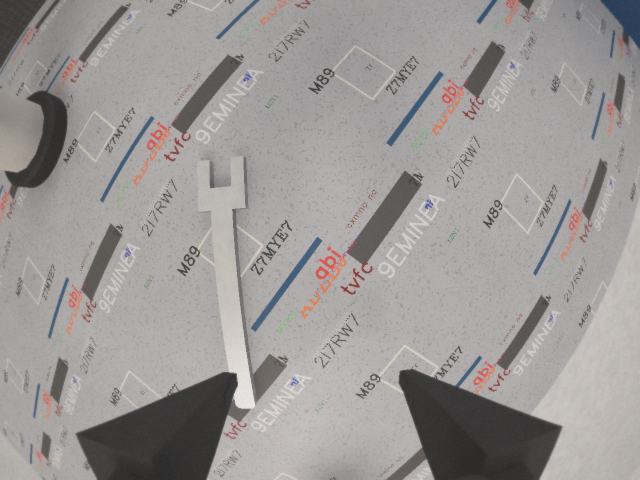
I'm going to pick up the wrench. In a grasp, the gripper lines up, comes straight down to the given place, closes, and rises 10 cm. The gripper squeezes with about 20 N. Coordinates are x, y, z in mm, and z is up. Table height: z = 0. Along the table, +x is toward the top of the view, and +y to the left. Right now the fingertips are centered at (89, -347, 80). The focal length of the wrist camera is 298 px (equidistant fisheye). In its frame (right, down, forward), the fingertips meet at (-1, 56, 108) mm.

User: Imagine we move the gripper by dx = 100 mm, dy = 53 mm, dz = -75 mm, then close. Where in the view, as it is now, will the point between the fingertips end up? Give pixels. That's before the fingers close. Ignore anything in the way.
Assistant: (234, 165)

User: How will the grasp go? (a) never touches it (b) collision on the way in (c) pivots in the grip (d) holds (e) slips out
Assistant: d

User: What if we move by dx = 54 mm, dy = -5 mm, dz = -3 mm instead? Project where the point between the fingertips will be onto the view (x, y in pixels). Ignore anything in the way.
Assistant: (331, 243)

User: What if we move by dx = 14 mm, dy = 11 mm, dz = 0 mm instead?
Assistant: (289, 350)

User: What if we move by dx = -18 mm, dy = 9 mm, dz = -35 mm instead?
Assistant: (301, 377)

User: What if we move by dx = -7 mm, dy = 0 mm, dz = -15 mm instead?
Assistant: (318, 378)

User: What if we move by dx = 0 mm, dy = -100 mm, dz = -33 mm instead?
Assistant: (494, 335)

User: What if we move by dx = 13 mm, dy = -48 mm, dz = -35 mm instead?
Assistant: (411, 320)

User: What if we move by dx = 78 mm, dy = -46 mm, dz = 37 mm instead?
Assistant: (491, 162)

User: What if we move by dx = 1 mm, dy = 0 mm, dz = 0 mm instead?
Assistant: (318, 379)
